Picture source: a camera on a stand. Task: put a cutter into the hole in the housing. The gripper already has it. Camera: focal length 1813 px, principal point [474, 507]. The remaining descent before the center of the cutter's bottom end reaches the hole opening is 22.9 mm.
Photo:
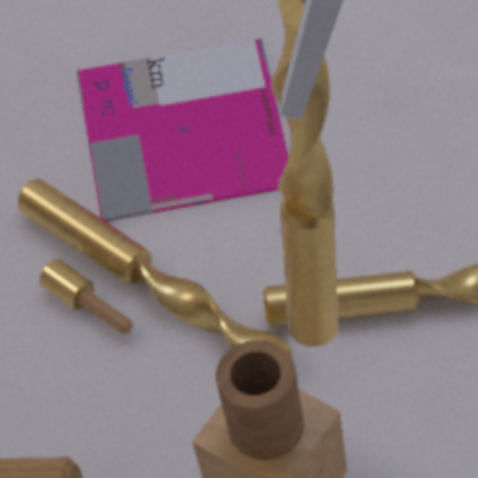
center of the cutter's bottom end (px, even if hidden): [313, 329]
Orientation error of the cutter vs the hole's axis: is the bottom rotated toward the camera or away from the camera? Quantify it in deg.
toward, 6 deg
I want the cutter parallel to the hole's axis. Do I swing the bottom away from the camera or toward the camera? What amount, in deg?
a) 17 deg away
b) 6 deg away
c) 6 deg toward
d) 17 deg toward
b
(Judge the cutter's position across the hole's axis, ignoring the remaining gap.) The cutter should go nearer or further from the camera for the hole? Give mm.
Further, 5 mm.
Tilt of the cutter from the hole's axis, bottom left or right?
left
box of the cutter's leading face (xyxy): [293, 314, 333, 345]
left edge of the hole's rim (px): [229, 377]
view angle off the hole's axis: 31 deg
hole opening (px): [255, 373]
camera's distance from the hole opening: 44.5 cm
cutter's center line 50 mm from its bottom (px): [305, 183]
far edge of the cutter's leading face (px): [310, 314]
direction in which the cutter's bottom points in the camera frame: [-0.04, 0.53, 0.85]
